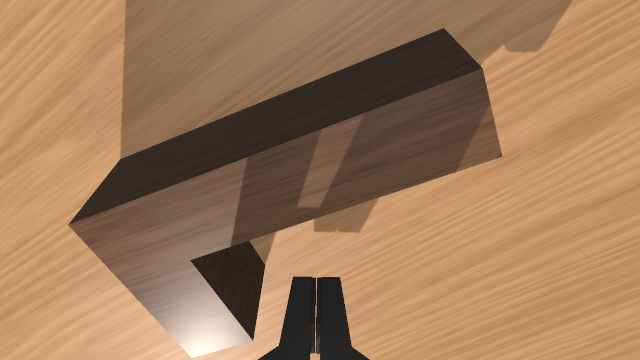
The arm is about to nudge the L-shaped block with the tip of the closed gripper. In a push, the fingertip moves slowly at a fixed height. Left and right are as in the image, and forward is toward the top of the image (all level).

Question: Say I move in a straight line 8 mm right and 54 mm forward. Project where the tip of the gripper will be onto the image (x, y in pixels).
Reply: (354, 112)

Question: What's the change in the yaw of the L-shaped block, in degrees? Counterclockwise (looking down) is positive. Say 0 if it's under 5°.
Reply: 21
